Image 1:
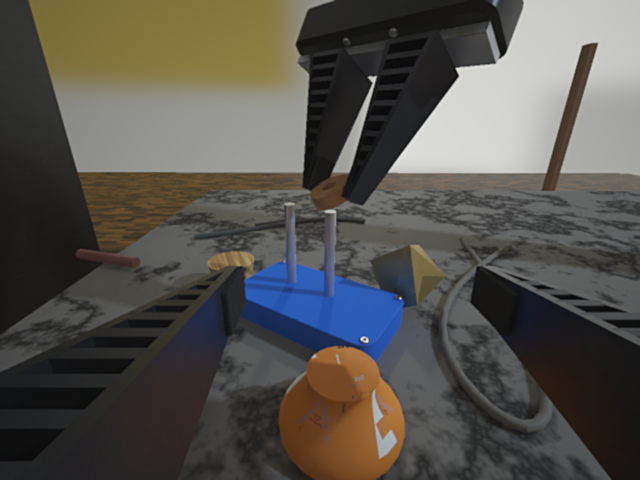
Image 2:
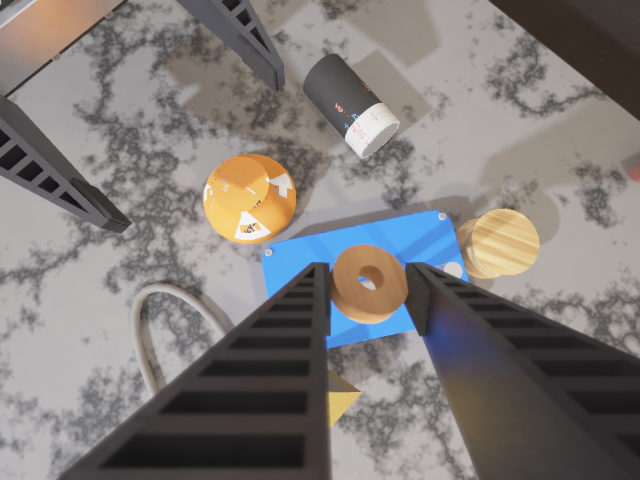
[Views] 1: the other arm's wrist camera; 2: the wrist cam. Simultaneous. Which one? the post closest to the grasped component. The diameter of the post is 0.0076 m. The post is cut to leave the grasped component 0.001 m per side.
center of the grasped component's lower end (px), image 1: [335, 198]
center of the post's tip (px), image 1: [330, 211]
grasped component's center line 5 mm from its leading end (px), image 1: [331, 191]
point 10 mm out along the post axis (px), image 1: [330, 196]
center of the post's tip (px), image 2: [369, 288]
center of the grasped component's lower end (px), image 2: [363, 288]
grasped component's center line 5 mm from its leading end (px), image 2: [367, 282]
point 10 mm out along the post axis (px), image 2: [373, 288]
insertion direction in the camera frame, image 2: [0.00, 0.17, 0.99]
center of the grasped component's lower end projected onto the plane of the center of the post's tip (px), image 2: [360, 289]
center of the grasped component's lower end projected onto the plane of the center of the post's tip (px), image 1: [334, 212]
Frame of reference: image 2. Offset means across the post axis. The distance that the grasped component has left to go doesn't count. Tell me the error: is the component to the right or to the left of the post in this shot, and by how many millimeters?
To the left, 3.8 millimeters
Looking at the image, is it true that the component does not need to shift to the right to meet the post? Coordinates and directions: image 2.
No
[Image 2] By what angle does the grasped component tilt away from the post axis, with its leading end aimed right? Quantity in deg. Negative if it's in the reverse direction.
-11.7
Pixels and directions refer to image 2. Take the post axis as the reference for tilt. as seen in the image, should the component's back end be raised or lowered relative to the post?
it should be lowered.
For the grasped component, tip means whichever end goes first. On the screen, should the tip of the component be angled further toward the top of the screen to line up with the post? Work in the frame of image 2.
Yes
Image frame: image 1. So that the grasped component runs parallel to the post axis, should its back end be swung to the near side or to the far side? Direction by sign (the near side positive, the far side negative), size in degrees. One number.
-10.7
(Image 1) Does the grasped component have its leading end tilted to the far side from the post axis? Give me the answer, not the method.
yes
